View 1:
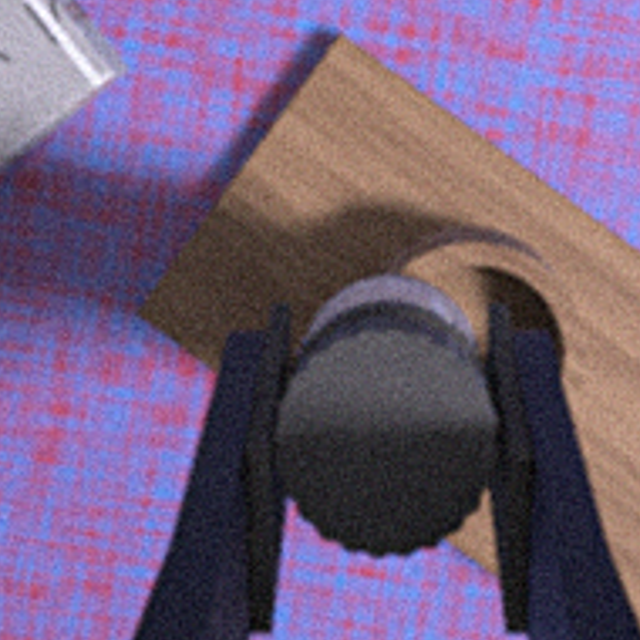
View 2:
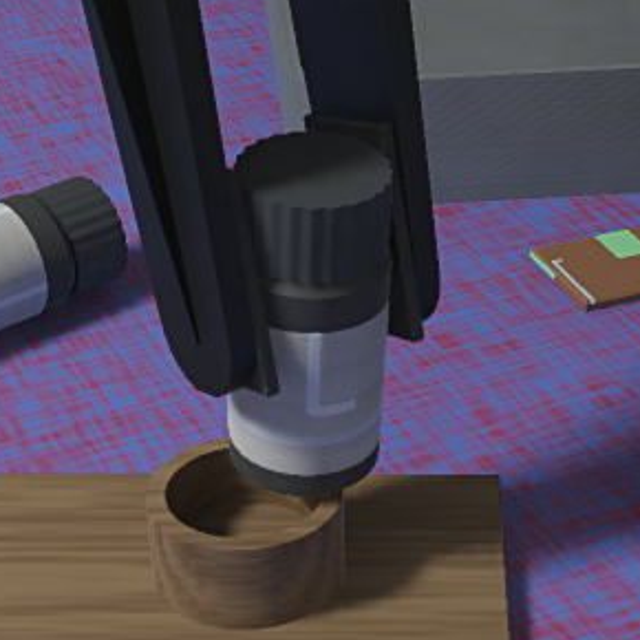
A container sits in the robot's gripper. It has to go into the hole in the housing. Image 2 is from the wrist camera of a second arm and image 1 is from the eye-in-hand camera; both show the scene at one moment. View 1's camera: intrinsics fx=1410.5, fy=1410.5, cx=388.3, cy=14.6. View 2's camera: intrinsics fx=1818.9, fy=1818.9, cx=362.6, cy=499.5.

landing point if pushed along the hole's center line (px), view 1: (391, 358)
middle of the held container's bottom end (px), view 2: (303, 458)
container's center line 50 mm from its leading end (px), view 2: (312, 178)
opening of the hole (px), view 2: (244, 490)
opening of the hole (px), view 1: (474, 355)
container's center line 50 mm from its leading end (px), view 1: (386, 440)
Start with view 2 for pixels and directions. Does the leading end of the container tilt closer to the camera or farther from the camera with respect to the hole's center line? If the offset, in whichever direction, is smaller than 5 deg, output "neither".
neither
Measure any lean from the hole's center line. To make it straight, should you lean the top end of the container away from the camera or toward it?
away
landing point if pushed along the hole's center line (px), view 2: (304, 464)
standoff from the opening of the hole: 1.3 mm
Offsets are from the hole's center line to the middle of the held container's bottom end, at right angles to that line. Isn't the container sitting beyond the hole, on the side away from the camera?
Yes
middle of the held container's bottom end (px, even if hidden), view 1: (391, 360)
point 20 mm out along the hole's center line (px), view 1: (484, 394)
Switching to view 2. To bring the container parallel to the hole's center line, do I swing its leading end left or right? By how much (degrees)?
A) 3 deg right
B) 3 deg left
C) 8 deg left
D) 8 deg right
A
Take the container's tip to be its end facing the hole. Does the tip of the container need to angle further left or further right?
Further right
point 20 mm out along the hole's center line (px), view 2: (237, 380)
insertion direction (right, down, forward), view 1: [0.00, 0.00, 1.00]
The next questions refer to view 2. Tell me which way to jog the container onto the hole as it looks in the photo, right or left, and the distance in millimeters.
Left, 9.5 millimeters
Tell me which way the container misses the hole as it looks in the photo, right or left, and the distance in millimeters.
Right, 9.5 millimeters
